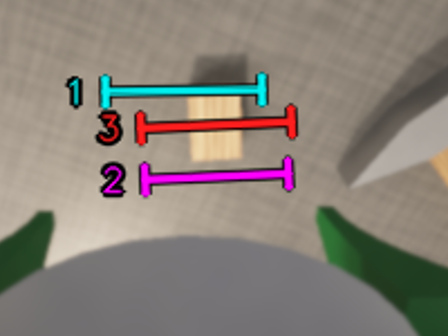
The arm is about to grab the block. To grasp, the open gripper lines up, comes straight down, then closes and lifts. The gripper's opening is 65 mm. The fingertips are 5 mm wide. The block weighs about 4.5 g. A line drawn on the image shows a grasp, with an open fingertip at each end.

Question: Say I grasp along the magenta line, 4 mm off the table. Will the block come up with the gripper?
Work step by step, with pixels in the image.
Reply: Open fingertips: (145, 179) and (288, 173)
Way in: clear.
Between the pads: nothing. They close 10 mm to the side of it.
Answer: No
